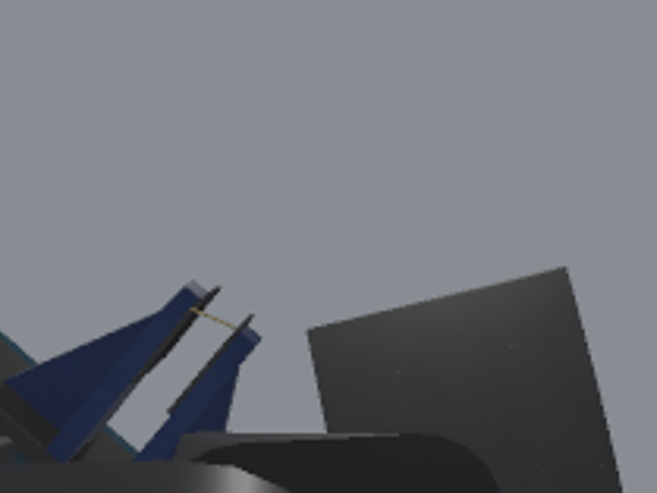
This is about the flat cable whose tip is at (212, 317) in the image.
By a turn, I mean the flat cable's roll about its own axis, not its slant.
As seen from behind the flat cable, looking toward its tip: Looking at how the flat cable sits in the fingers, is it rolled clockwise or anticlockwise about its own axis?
clockwise

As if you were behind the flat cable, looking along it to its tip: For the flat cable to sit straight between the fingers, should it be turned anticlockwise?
yes

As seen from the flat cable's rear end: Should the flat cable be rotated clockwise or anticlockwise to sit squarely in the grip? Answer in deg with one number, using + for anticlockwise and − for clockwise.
17

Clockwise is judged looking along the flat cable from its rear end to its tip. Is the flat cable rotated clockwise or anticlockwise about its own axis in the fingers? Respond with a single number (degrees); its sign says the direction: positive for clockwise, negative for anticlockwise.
17
